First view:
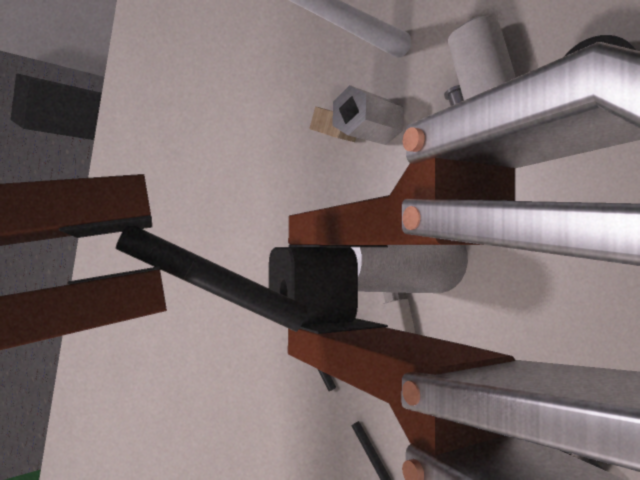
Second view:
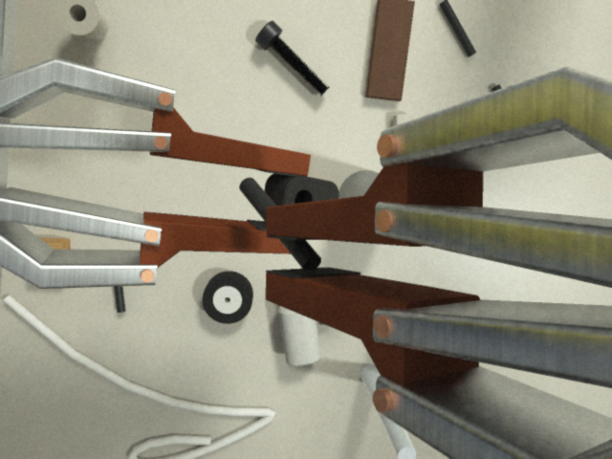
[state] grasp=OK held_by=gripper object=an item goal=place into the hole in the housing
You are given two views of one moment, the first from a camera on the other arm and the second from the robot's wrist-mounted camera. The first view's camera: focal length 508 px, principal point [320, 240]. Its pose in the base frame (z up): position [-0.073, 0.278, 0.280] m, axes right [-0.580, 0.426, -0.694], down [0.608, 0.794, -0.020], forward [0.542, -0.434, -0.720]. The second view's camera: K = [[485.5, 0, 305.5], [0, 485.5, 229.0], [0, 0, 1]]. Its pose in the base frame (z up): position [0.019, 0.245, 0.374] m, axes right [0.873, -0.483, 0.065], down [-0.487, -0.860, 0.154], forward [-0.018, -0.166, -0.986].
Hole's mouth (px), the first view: [283, 293]
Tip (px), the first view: [301, 319]
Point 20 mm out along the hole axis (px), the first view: [212, 295]
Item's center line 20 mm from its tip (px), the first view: [223, 282]
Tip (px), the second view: [247, 185]
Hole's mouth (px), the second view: [303, 200]
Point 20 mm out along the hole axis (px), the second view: [330, 207]
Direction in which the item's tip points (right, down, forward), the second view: [-0.52, -0.60, 0.61]
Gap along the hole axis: 3.2 mm
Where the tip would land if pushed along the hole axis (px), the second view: [244, 184]
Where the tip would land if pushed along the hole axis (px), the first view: [314, 318]
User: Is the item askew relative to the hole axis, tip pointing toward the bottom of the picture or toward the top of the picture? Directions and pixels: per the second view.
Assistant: Up
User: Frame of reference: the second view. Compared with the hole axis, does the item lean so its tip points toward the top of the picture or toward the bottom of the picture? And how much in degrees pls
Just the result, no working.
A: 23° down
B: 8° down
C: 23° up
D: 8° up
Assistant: C
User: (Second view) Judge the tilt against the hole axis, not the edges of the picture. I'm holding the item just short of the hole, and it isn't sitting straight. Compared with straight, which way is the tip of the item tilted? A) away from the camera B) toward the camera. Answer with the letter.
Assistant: B
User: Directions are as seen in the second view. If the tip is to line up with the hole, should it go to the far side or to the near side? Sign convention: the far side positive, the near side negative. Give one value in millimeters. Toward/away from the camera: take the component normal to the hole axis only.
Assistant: 26.0
